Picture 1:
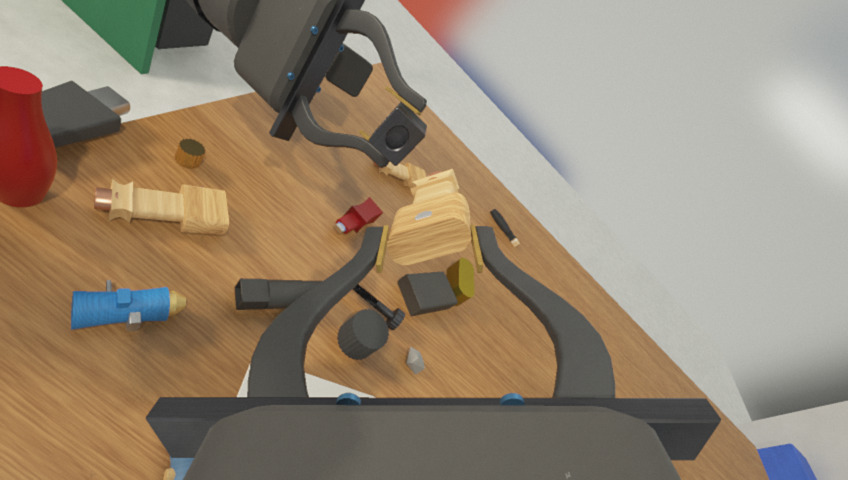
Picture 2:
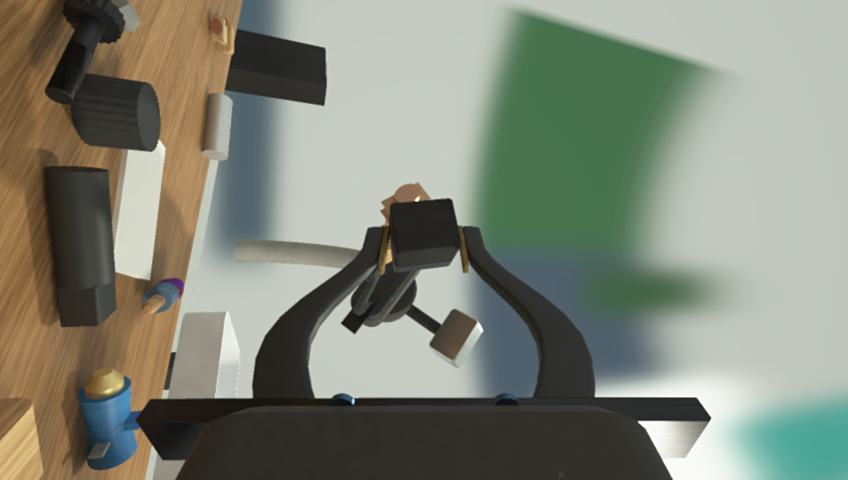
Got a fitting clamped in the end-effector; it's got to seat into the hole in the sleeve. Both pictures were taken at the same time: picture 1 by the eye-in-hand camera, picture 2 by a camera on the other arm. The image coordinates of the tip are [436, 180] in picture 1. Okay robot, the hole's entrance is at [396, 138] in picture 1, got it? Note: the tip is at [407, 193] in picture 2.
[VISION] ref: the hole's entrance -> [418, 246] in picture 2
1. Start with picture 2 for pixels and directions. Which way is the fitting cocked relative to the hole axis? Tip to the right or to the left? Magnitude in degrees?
2° right
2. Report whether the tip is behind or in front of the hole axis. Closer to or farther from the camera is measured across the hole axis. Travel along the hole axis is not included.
behind
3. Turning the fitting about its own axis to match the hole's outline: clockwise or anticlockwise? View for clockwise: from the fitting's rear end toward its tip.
anticlockwise
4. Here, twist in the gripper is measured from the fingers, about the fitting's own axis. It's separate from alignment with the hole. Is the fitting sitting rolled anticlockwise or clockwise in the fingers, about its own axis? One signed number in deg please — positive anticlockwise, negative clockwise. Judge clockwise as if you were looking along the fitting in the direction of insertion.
19
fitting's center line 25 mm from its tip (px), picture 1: [434, 197]
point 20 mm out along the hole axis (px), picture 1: [392, 147]
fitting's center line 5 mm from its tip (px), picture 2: [406, 197]
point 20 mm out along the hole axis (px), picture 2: [414, 260]
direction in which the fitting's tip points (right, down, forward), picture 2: [0.15, -0.38, -0.91]
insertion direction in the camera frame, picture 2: [0.12, -0.37, -0.92]
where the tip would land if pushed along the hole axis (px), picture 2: [408, 186]
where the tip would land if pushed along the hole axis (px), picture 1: [436, 176]
